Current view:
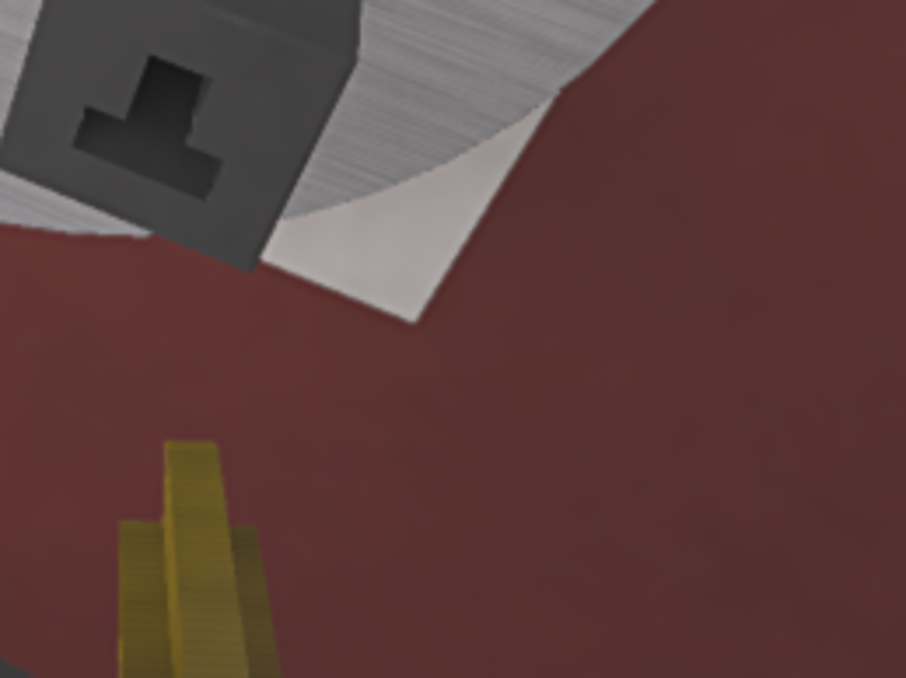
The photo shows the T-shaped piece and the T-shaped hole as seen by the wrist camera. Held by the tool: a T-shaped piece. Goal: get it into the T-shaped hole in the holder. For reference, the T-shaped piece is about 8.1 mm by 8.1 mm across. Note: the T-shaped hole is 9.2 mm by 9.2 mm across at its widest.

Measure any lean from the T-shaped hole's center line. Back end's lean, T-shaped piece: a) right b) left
a
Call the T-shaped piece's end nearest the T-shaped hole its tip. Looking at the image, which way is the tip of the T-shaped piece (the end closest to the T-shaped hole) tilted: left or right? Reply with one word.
left
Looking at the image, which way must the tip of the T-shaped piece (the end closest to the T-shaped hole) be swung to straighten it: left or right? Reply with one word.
right
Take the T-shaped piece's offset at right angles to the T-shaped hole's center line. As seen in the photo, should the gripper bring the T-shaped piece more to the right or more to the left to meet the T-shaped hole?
It should bring it more to the left.
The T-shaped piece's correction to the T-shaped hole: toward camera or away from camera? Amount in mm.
Toward camera, 17.8 mm.
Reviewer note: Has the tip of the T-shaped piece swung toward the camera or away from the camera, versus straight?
The tip has swung 16° away from the camera.
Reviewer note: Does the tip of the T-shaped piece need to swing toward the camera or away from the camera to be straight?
The tip needs to swing 16° toward the camera.
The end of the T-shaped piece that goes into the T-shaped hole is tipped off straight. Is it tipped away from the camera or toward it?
away
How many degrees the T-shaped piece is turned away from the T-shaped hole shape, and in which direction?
16° counterclockwise
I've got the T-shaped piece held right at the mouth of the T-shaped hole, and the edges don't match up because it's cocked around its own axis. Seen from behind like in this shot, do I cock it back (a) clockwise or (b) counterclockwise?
a
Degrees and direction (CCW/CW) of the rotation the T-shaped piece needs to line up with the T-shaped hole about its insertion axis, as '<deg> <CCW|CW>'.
16 CW
